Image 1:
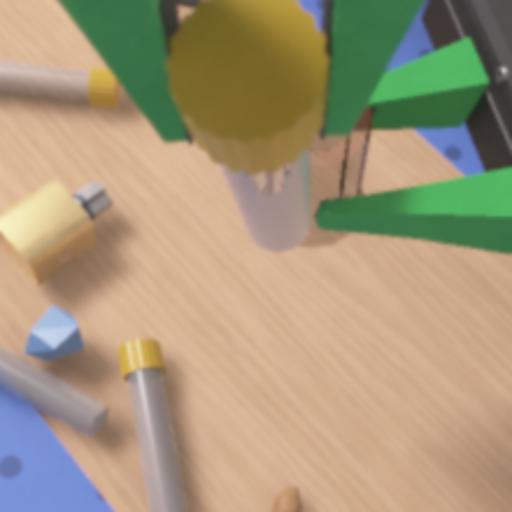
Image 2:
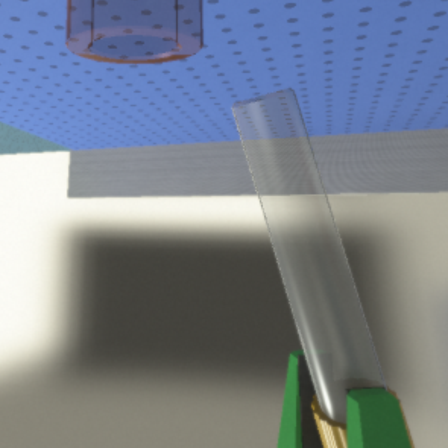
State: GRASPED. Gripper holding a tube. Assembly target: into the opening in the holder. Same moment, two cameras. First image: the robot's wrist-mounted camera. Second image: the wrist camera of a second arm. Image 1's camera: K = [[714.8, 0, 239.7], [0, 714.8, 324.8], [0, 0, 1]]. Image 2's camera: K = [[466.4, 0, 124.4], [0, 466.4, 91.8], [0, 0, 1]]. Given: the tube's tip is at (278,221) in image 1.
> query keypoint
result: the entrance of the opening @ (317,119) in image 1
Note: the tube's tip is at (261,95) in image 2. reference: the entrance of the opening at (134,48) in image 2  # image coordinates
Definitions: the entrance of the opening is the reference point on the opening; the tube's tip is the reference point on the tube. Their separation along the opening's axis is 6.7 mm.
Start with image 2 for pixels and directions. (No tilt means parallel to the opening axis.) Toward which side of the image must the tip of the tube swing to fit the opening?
Right
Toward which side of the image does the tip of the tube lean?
Left
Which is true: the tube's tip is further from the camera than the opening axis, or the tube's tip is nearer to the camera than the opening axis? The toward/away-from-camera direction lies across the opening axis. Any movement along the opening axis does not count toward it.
Further
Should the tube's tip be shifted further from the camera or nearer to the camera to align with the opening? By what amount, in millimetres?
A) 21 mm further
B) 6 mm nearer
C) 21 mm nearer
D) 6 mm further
C
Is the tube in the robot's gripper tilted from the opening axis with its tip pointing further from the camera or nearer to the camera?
Nearer
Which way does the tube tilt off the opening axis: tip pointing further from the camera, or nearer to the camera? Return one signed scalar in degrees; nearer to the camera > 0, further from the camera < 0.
+8
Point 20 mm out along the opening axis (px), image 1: (320,65)
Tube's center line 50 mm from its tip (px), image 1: (265,155)
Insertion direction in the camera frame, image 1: [0.06, 0.35, 0.93]
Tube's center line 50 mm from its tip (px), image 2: (325,306)
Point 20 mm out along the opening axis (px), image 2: (133,146)
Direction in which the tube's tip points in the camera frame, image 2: [-0.27, -0.96, 0.08]
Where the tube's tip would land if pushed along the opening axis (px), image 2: (260,67)
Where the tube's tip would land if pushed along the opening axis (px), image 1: (278,234)
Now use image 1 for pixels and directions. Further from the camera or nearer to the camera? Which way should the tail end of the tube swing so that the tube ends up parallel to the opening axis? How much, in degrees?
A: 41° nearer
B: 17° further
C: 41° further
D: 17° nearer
B
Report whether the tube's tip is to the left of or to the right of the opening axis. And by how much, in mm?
Left, 9 mm
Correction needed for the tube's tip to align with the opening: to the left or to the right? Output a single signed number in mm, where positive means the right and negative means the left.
+9
